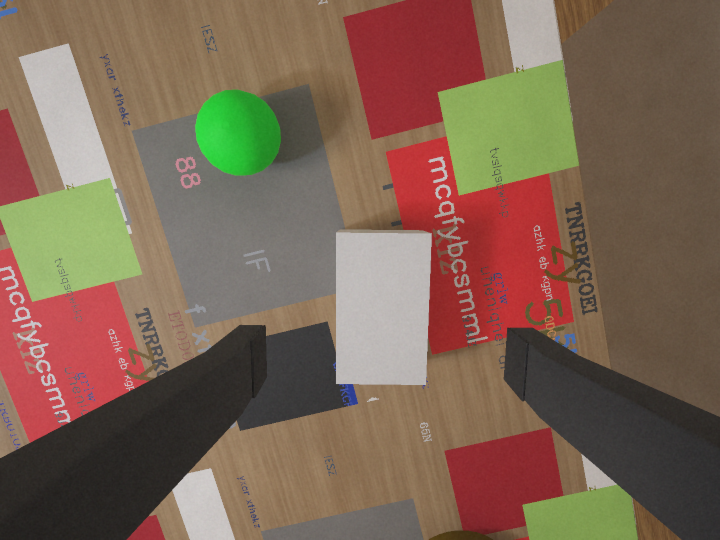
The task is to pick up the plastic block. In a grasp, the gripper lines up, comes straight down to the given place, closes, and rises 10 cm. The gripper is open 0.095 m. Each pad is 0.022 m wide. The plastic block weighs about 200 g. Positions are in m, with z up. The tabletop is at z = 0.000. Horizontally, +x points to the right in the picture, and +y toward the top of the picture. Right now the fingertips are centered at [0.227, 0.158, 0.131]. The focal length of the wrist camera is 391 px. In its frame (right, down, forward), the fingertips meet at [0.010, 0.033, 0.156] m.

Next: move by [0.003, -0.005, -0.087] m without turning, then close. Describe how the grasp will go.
The fingers miss it, and close on air.
